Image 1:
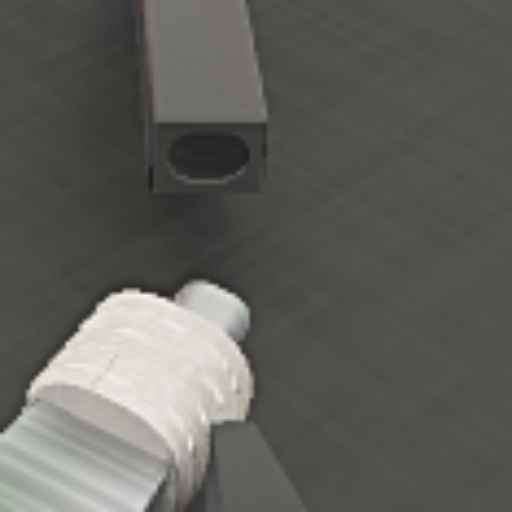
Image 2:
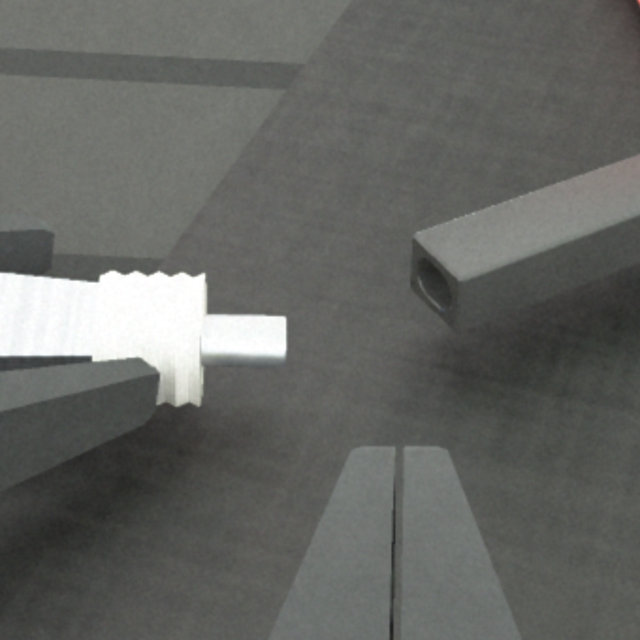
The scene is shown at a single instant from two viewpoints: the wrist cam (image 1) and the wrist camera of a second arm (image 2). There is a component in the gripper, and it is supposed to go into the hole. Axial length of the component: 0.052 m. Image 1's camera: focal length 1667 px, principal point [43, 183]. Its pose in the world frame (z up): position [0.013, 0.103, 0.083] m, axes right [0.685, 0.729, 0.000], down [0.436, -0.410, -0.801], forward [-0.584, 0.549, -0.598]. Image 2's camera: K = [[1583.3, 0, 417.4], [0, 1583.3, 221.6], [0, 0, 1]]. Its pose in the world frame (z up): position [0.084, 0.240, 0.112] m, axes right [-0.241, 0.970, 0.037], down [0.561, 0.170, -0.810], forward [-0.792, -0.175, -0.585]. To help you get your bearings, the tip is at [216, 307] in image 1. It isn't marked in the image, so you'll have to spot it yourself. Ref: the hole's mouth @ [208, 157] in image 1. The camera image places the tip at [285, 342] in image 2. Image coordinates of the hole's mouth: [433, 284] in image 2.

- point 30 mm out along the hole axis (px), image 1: [236, 362]
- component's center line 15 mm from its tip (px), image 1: [141, 404]
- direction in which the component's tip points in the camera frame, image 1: [0.49, -0.49, 0.72]
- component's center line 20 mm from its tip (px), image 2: [122, 338]
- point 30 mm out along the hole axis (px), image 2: [226, 361]
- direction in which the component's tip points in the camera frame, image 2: [1.00, 0.03, 0.09]
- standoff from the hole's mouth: 21.4 mm
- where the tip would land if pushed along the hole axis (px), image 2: [429, 288]
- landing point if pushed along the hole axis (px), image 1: [198, 167]
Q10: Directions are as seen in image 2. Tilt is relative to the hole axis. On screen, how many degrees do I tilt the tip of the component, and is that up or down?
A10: 22°, up
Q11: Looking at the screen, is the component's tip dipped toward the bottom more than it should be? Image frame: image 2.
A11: Yes
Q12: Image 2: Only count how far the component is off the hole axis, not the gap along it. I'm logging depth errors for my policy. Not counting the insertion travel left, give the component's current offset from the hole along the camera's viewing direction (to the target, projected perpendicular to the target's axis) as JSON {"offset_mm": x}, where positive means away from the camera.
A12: {"offset_mm": 1.6}
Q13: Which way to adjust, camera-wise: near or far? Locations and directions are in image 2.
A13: Near.
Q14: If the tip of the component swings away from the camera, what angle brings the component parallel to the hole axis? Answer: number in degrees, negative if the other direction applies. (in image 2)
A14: 21
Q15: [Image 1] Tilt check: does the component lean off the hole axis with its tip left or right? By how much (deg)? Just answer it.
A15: 29° right
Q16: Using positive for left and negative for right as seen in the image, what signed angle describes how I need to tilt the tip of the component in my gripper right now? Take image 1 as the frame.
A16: 29°
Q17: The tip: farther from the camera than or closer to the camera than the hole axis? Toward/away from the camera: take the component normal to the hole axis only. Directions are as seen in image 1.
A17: farther
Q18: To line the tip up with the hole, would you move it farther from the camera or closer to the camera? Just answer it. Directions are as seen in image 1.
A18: closer
